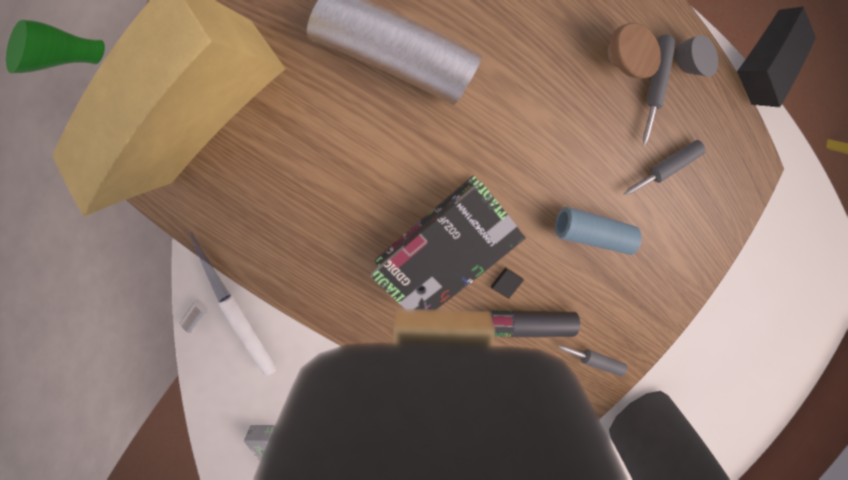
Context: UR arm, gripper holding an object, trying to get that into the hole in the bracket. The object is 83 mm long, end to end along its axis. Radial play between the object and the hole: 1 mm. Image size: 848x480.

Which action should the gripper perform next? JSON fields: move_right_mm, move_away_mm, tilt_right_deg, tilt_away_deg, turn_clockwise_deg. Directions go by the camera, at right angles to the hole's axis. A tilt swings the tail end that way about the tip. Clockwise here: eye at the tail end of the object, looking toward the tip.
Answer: {"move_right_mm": -0.3, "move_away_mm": 1.8, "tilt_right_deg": 0, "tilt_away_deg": 0, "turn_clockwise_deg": 0}

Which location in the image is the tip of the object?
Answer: [421, 298]

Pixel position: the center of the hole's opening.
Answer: [420, 290]

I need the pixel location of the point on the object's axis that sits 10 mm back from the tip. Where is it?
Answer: [422, 307]

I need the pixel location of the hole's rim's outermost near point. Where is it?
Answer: [420, 285]

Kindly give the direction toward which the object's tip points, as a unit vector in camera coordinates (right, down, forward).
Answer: [-0.04, -0.33, 0.94]

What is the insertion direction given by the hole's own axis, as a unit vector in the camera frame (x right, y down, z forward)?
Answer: [-0.04, -0.33, 0.94]

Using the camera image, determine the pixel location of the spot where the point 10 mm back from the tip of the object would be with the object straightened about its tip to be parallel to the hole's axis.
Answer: [422, 307]

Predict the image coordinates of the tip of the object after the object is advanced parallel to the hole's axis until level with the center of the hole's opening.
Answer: [420, 287]
